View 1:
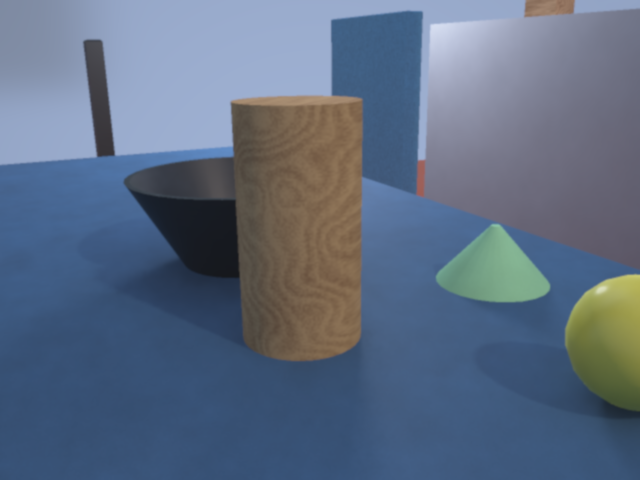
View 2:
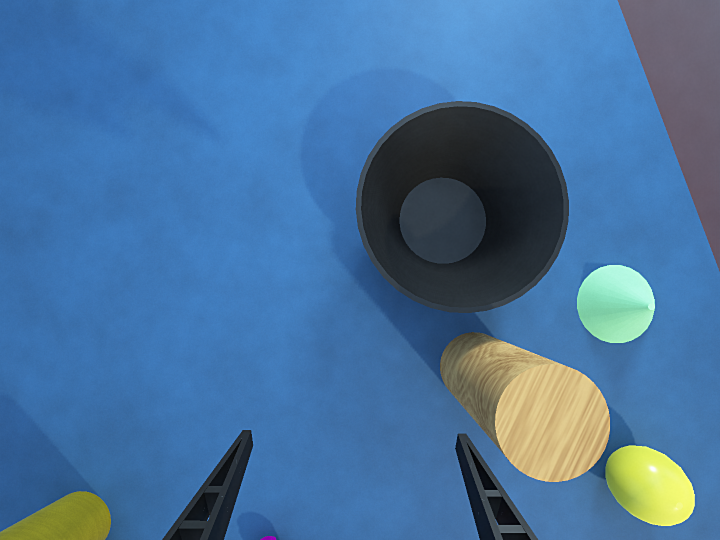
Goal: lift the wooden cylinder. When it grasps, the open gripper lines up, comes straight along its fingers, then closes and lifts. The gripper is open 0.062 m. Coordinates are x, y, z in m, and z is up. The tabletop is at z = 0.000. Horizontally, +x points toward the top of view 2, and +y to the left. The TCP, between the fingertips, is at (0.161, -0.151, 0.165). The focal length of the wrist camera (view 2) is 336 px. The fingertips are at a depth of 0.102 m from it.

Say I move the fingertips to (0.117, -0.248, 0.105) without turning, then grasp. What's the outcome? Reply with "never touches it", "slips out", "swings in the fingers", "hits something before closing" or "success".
slips out
